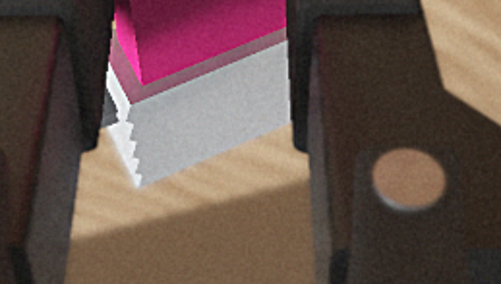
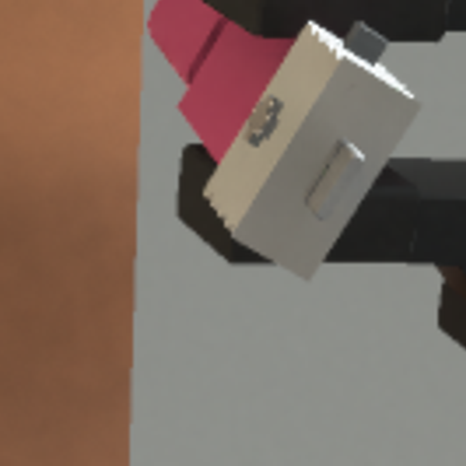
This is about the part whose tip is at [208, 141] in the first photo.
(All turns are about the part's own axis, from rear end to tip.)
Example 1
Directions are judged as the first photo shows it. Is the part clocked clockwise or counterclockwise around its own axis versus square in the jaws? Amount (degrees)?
counterclockwise, 26°
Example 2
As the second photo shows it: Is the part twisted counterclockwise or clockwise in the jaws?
clockwise
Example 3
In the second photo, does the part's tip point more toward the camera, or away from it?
toward
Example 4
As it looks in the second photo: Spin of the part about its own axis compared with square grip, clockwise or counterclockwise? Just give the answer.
clockwise
